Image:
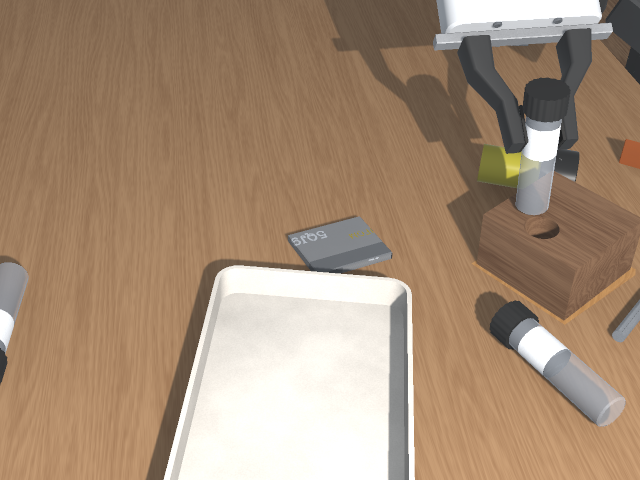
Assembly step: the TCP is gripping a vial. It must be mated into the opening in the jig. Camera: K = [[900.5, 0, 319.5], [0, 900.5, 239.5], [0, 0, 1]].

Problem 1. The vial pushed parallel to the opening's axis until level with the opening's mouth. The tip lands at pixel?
(531, 209)
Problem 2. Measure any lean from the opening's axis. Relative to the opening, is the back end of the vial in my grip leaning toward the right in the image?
No
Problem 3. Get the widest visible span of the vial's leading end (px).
30 px
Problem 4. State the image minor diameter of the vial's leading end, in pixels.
18 px
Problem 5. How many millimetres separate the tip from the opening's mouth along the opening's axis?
2.5 mm
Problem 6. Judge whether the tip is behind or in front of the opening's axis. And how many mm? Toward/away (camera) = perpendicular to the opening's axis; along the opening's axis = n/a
behind, 15.1 mm
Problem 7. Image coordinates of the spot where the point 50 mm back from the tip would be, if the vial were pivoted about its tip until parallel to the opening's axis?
(544, 133)
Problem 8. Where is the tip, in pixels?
(531, 206)
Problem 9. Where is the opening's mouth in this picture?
(541, 227)
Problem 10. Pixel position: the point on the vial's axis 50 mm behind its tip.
(541, 133)
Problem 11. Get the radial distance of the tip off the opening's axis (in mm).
16.9 mm
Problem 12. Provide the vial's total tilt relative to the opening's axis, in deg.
2 deg
